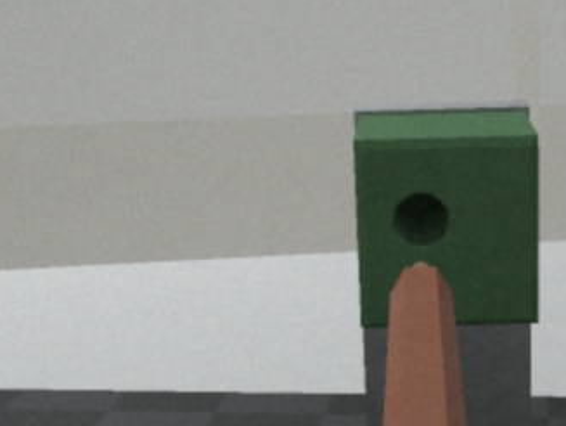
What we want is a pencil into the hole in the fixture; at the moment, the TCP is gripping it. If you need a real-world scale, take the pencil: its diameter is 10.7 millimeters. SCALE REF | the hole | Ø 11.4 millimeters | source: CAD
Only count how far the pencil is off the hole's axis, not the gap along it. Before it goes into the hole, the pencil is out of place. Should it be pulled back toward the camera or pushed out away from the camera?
Pulled back
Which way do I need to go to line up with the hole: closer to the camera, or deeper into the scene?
Closer to the camera.
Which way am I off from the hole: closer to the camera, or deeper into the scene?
Deeper into the scene.
